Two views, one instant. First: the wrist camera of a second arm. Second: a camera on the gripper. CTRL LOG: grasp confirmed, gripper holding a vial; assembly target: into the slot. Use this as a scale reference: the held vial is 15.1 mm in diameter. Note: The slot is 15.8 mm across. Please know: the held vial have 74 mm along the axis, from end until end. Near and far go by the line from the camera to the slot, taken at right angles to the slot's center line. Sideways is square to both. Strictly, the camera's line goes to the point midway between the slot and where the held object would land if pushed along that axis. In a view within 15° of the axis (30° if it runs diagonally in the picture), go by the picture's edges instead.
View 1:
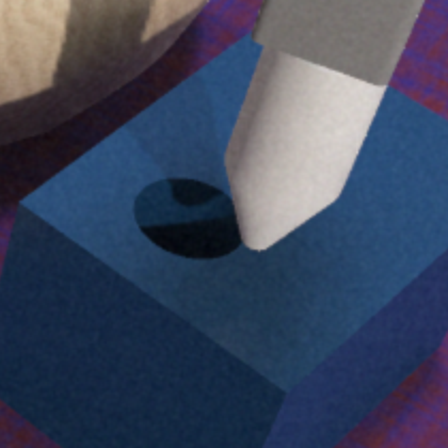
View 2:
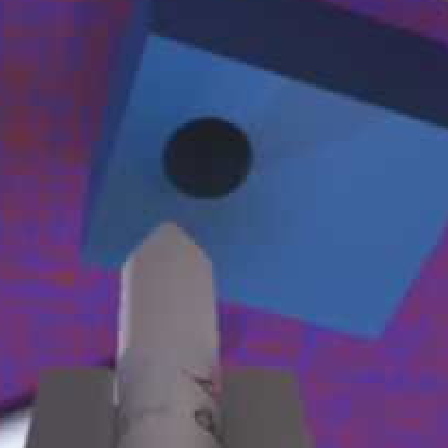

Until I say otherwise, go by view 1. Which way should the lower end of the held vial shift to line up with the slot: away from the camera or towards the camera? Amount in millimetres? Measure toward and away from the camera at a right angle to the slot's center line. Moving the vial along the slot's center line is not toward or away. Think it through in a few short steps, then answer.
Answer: View 1: tip at [255, 239], slot at [189, 217]
View 2: tip at [168, 231], slot at [207, 159]
Let g be the gap along the axis, d the offset away from view 1's camera, and s the offset to the right in view 1
s ≈ 9.2 mm
In view 1 it looks 0.0 mm out along the axis: 0.72 g + 0.69 d - 0.02 s = 0.0
In view 2 it looks -7.6 mm across the axis (right is positive): 1.0 d - 0.01 s = -7.6
Solving: g = 7.5 mm, d = -7.5 mm
=> 7.5 mm away
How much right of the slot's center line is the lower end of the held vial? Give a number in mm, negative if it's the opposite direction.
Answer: +9.2
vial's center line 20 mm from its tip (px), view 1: [297, 134]
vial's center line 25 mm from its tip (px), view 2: [168, 319]
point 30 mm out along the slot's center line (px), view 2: [213, 260]
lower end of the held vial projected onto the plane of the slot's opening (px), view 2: [168, 208]
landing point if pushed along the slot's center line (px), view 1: [241, 275]
